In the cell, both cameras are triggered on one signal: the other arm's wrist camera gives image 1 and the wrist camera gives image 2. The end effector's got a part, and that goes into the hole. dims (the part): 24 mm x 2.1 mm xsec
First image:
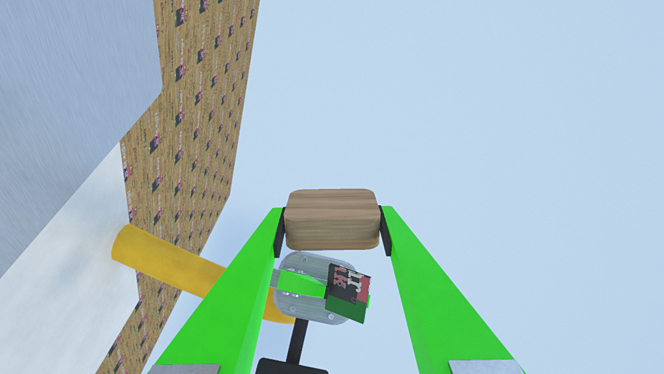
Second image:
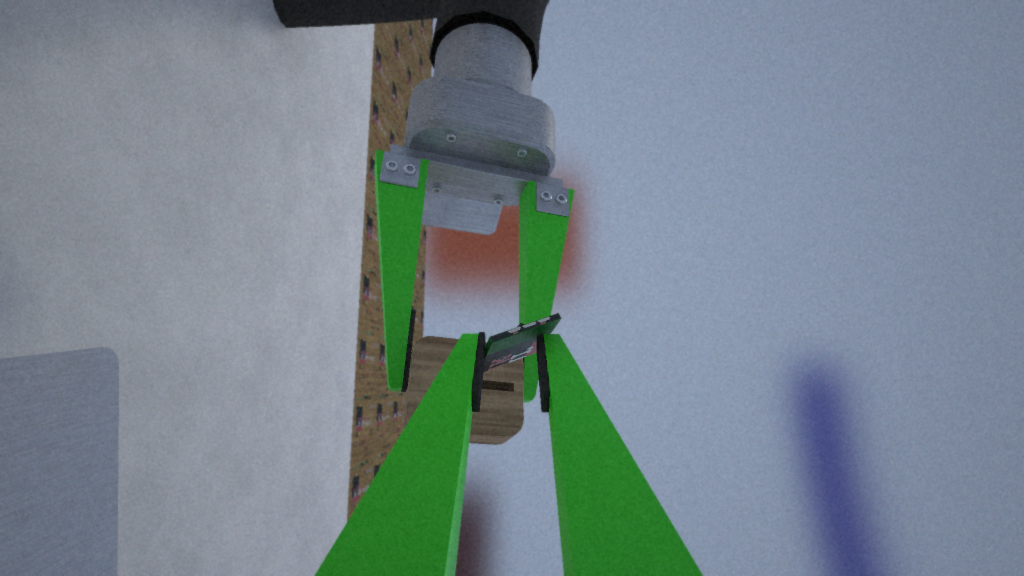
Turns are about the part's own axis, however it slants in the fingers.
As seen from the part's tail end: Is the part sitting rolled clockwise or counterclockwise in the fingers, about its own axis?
Counterclockwise
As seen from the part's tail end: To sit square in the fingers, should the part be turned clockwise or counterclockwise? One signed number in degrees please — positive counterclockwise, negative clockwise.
-24.4
